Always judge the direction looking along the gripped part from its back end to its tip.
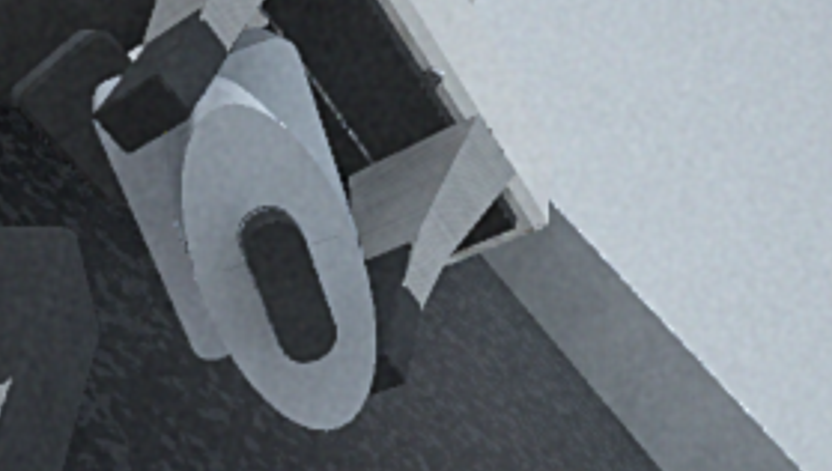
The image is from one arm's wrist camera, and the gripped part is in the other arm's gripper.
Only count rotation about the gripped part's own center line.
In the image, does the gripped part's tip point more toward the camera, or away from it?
toward

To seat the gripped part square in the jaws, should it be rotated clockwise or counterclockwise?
clockwise
